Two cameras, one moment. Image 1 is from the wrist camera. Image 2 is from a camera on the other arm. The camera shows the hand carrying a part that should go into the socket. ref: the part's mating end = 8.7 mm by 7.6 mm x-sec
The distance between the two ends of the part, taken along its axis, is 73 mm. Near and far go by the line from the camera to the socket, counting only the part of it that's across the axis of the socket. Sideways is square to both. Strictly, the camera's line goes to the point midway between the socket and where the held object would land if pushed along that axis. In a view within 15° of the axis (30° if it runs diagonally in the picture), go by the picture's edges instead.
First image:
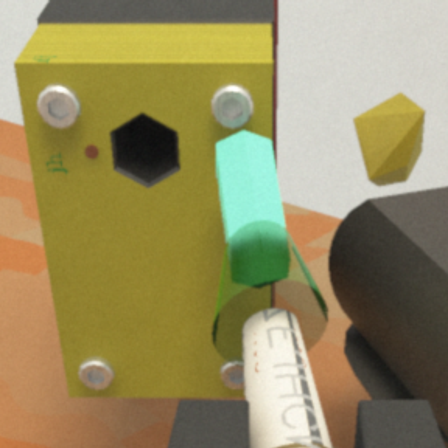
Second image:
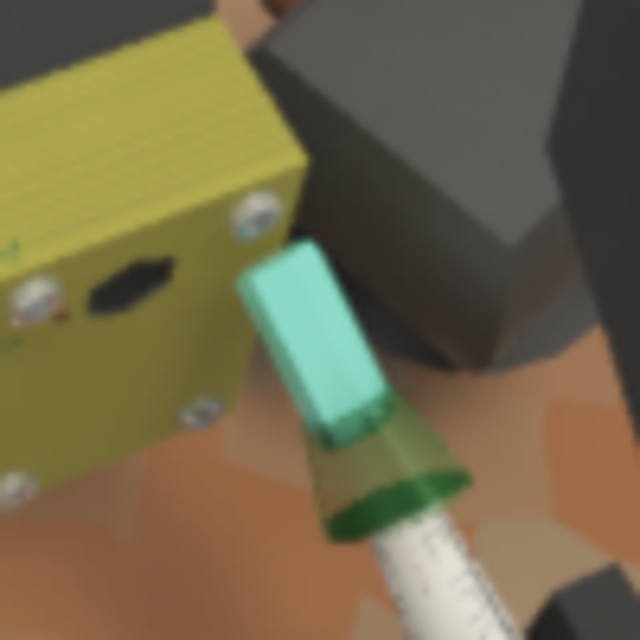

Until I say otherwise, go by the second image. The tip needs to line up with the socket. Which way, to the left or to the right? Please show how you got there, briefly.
Tip at (272, 260), socket at (130, 287)
Gap along the axis ≈ 3.7 mm
Pushed straight in, it lands at (255, 231)
Its miss has a component of 136.3 px to the right
Scale that way ≈ 10.07 px/mm
Offset = 136.3 / 10.07 = 13.5 mm
=> Left
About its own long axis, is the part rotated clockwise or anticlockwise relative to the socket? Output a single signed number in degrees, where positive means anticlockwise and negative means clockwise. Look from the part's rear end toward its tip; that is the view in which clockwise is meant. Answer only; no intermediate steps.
-1
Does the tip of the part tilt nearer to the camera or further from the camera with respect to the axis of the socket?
Nearer
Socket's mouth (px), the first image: (145, 151)
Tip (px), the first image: (242, 151)
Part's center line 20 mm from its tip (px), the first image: (261, 274)
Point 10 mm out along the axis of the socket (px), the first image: (138, 179)
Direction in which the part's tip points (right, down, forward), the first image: [-0.13, -0.93, 0.36]
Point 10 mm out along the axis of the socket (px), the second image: (175, 370)
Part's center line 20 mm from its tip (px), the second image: (361, 436)
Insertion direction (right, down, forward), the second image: [-0.39, -0.76, 0.53]
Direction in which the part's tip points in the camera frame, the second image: [-0.46, -0.89, 0.04]
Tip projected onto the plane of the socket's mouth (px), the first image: (242, 141)
